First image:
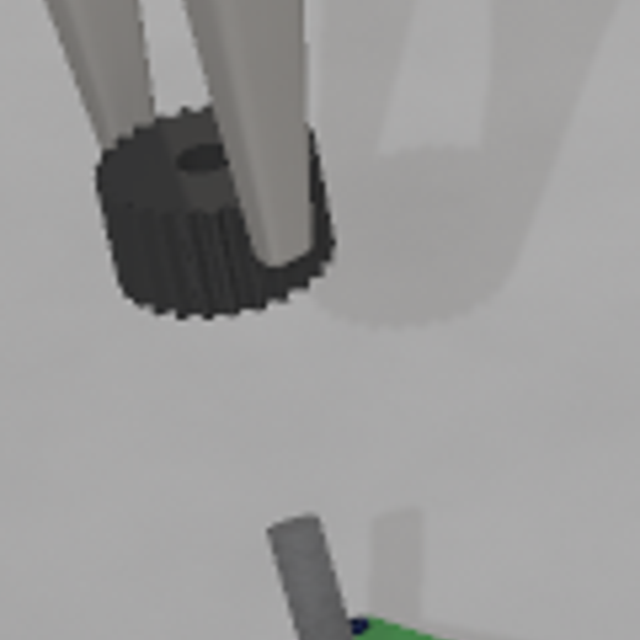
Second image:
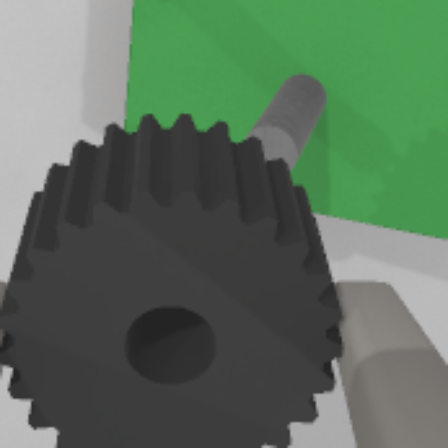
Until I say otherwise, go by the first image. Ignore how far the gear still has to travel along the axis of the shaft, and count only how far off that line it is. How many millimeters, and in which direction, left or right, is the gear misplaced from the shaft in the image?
1.3 mm, right

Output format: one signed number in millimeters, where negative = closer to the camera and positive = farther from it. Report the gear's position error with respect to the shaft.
3.9

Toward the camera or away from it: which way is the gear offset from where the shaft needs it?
Away

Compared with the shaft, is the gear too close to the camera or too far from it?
Too far

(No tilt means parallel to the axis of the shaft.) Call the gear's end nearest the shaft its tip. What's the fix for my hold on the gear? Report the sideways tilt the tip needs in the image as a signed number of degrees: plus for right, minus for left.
4°

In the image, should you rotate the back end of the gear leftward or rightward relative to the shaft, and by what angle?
Leftward, 4°

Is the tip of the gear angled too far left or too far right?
Too far left

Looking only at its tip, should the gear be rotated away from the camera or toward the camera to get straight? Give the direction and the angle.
Toward the camera, 18°

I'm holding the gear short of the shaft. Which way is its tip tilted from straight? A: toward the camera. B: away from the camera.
B
